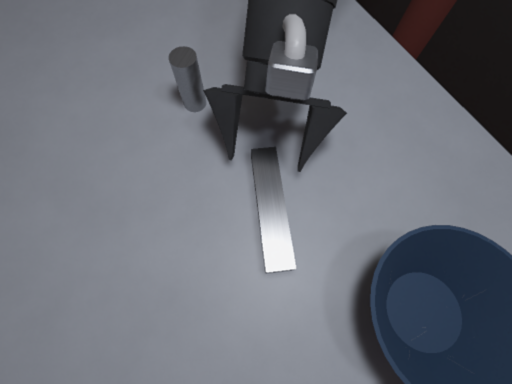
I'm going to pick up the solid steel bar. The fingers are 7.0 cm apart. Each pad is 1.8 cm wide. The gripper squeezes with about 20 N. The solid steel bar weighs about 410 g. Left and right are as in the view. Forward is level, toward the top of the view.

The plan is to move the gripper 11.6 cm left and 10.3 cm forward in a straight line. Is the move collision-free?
No
